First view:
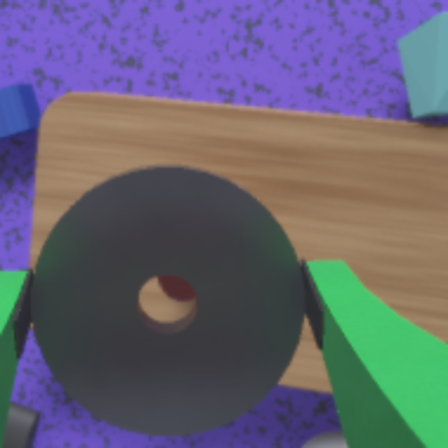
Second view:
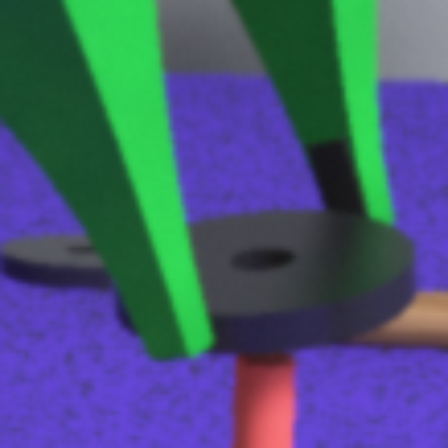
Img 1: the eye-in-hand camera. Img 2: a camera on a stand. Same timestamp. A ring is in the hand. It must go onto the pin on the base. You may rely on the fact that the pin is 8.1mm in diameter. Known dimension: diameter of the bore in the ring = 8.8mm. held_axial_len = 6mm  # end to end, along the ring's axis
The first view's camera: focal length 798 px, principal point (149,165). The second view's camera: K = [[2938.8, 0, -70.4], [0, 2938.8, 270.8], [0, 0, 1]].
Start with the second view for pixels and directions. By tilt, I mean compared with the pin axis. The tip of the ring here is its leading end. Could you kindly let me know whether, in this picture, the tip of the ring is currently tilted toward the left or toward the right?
The tip is tilted toward the right.
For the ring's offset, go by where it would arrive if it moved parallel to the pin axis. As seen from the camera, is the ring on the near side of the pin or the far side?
far
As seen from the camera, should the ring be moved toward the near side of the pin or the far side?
near
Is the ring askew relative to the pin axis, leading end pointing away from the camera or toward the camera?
Away
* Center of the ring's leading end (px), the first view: (167,294)
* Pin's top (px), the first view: (181,278)
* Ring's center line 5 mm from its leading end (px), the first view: (167,302)
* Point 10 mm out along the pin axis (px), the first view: (170,292)
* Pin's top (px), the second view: (265,355)
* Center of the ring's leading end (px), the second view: (265,299)
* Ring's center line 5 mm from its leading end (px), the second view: (262,264)
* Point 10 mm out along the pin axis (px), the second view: (267,282)
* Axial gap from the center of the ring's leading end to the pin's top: 7.4 mm
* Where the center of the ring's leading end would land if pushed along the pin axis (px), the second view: (263,353)
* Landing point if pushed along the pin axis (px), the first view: (175,283)
